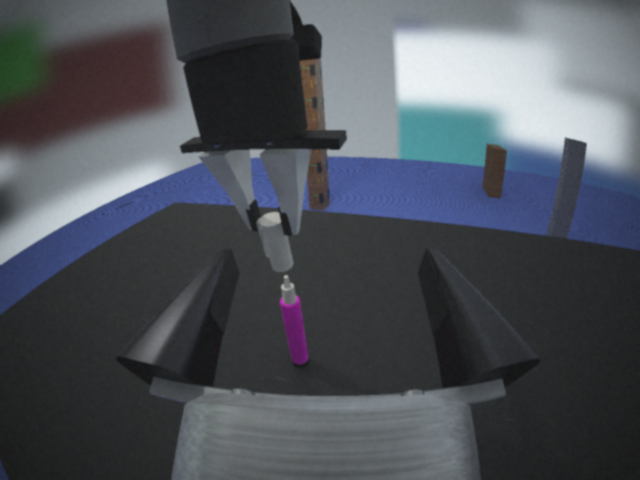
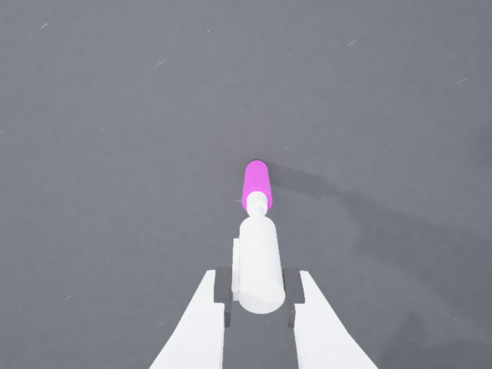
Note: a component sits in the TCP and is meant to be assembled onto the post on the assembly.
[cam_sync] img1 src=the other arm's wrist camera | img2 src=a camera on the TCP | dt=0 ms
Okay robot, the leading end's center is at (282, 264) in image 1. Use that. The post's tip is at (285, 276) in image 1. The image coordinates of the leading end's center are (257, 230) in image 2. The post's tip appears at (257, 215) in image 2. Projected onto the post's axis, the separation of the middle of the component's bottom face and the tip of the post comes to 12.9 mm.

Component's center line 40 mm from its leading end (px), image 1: (271, 221)
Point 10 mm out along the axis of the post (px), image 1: (284, 266)
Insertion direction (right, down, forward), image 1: [0.07, 0.89, 0.46]
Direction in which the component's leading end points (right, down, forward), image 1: [0.10, 0.77, 0.63]
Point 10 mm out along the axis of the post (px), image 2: (257, 222)
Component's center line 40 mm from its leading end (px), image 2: (261, 292)
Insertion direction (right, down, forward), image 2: [0.02, -0.26, 0.96]
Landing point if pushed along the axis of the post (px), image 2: (257, 220)
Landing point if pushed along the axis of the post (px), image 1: (284, 278)
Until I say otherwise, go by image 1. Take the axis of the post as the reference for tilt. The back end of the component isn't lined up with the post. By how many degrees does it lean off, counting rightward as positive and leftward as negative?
-4°
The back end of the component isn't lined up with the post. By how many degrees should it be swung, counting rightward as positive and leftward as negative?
+4°
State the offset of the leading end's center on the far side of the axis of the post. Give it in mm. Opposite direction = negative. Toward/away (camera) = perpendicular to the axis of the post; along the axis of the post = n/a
-2
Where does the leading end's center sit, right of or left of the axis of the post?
Left
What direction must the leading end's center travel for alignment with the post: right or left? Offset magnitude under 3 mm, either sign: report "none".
none
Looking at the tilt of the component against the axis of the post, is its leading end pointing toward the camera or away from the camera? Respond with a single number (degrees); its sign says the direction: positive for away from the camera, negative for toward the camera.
11
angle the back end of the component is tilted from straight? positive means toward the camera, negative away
+11°
